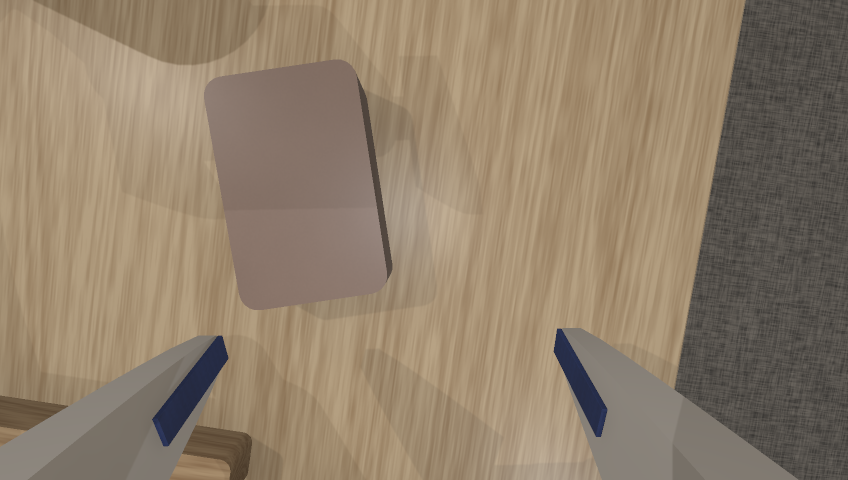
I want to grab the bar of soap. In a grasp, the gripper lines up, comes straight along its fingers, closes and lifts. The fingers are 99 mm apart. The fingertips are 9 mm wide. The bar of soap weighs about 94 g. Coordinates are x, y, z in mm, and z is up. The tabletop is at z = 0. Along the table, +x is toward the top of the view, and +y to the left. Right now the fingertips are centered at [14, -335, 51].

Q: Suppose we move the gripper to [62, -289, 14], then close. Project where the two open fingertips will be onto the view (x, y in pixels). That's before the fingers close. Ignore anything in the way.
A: [154, 194] and [406, 189]

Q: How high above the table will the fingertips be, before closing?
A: 14 mm

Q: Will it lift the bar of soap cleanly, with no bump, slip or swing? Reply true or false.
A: true
